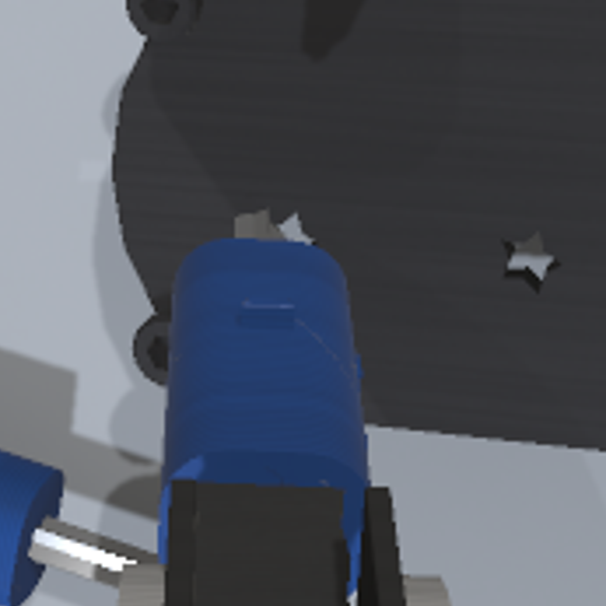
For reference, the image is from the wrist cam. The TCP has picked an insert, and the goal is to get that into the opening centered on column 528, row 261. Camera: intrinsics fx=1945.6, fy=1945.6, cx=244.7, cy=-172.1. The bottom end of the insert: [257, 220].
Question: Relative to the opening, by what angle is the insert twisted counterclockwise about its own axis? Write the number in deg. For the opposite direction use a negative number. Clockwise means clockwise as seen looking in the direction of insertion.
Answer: -5
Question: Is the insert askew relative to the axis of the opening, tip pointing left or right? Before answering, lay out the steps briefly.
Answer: Tip at [257, 220]
30 mm back along its center line: [262, 426]
If it were straight, that would be at [123, 356]
The difference has a component of 131.5 px right
At about 14.79 px/mm, that's 131.5 / 14.79 = 8.9 mm
Its rear end leans asin(8.9 / 30) = 17° that way, so its tip points left
=> Left
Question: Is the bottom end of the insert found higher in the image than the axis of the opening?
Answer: Yes
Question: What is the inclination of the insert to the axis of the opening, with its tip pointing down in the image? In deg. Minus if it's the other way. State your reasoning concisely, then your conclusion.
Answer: Tip at [257, 220]
30 mm back along its center line: [262, 426]
If it were straight, that would be at [123, 356]
The difference has a component of 64.6 px down in the image
At about 14.93 px/mm, that's 64.6 / 14.93 = 4.3 mm
Its rear end leans asin(4.3 / 30) = 8° that way, so its tip points up in the image
=> -8
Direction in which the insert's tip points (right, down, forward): [-0.01, -0.25, 0.97]
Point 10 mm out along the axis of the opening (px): [508, 302]
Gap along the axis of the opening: 11.1 mm
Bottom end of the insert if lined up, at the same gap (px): [506, 307]
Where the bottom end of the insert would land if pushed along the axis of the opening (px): [294, 182]
